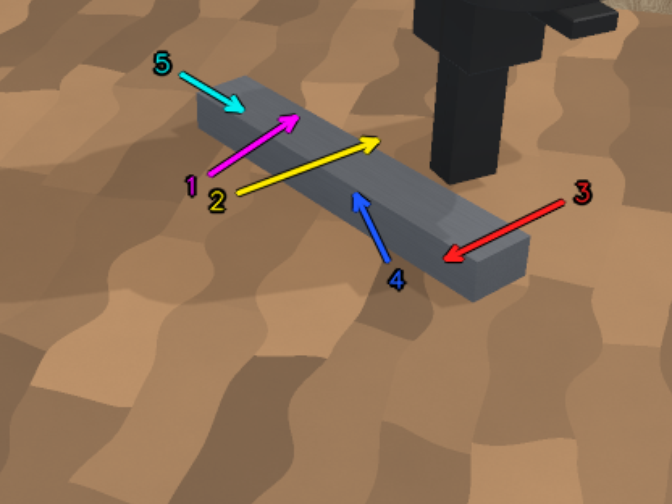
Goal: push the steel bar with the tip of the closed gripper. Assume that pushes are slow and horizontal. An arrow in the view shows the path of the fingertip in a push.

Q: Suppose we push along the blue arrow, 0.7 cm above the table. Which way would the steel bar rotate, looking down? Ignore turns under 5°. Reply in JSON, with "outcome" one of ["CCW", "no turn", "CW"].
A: {"outcome": "CCW"}
